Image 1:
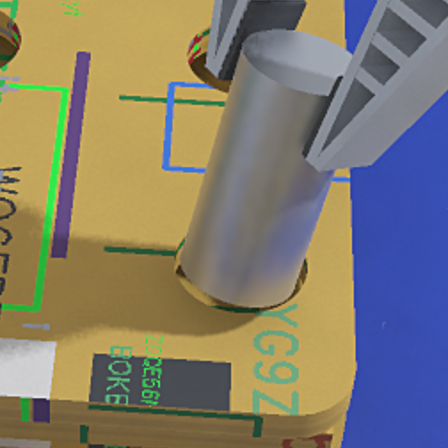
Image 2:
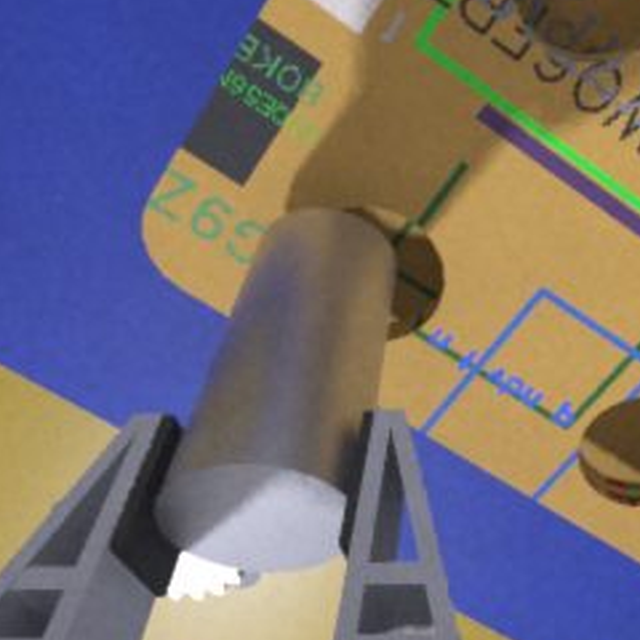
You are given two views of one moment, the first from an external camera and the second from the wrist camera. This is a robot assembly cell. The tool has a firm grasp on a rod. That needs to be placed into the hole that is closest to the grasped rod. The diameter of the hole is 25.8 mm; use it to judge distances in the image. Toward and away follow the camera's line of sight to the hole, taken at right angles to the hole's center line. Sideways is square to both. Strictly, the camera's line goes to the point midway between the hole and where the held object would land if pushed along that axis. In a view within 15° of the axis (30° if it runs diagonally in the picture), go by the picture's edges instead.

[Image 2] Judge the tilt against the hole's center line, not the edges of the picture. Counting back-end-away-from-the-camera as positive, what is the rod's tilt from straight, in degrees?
12 degrees
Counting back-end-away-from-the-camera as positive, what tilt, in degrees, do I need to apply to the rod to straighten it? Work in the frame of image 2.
-12 degrees
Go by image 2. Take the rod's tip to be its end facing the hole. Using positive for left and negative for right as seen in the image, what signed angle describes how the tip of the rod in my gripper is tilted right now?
11°
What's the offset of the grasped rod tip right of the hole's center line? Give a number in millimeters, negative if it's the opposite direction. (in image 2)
-7.1
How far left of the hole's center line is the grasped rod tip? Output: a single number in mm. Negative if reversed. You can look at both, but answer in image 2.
7.1
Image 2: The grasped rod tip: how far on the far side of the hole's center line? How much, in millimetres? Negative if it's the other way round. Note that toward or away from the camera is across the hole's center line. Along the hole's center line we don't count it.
-1.8
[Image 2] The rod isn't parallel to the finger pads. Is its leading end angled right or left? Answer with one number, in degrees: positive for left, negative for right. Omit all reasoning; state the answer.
3
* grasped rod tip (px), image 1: (237, 270)
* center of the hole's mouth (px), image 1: (240, 263)
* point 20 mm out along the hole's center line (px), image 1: (249, 188)
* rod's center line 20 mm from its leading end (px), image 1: (266, 182)
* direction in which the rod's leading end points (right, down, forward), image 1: [-0.21, 0.77, 0.60]
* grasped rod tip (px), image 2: (327, 263)
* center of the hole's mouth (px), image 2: (369, 276)
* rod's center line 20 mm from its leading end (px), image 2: (303, 356)
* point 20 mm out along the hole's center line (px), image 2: (340, 337)
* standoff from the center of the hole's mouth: 5.5 mm
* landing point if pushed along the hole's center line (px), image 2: (336, 249)
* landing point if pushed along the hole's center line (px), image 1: (235, 290)
